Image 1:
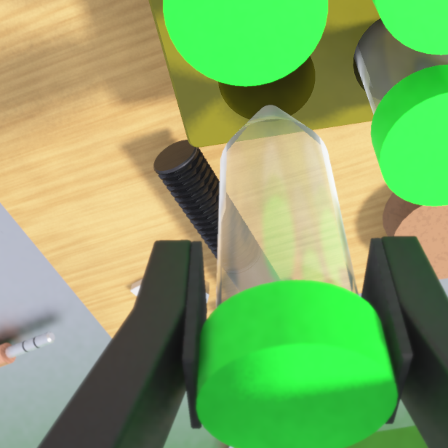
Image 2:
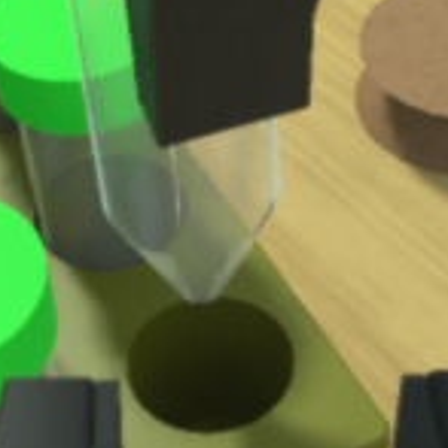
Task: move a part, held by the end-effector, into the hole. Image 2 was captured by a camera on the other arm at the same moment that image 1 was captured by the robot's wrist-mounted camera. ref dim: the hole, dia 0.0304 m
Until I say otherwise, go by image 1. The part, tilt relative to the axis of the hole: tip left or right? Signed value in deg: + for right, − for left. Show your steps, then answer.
Tip at [270, 115]
50 mm back along its center line: [280, 233]
If it were straight, that would be at [280, 233]
The difference has a component of 0.6 px right
At about 4.56 px/mm, that's 0.6 / 4.56 = 0.1 mm
Its back end leans asin(0.1 / 50) = 0° that way
Answer: 0
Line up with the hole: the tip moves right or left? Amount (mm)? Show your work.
Tip at [270, 115], hole at [266, 79]
Gap along the axis ≈ 22.4 mm
Pushed straight in, it lands at [266, 78]
Its miss has a component of 0.1 px right
Scale that way ≈ 3.21 px/mm
Offset = 0.1 / 3.21 = 0.0 mm
Answer: 0.0 mm
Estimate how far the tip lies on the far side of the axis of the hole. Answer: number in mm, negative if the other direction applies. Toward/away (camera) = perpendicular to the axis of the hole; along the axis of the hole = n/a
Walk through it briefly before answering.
Image 1: tip at [270, 115], hole at [266, 79]
Image 2: tip at [200, 286], hole at [210, 362]
Let g be the gap along the axis, d the offset away from image 1's camera, and s the offset to the right in image 1
s ≈ 0.0 mm
In image 1 it looks 10.0 mm out along the axis: 0.46 g + 0.89 d = 10.0
In image 2 it looks -0.3 mm across the axis (right is positive): 0.95 d - 0.33 s = -0.3
Solving: g = 22.4 mm, d = -0.3 mm
Answer: -0.3
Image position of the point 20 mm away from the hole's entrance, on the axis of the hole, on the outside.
[269, 112]
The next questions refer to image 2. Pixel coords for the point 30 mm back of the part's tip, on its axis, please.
[188, 165]
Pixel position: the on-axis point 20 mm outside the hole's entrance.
[203, 295]
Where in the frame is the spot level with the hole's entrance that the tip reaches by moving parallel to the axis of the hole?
[208, 363]
